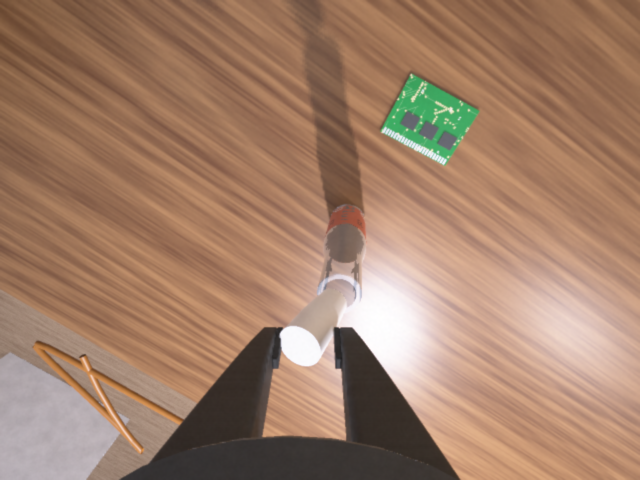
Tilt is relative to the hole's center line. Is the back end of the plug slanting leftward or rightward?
It slants leftward.

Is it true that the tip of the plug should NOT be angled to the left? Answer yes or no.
no

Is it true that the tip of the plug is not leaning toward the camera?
No

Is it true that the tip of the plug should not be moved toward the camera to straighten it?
Yes

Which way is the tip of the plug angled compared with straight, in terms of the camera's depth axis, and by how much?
Toward the camera, 3.0°

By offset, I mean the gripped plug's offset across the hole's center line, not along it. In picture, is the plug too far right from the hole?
No

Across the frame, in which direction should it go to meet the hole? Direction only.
right

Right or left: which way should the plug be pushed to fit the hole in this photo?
It should be pushed to the right.

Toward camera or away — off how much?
2.5 mm toward the camera.

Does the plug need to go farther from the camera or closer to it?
Farther from the camera, by 2.5 mm.
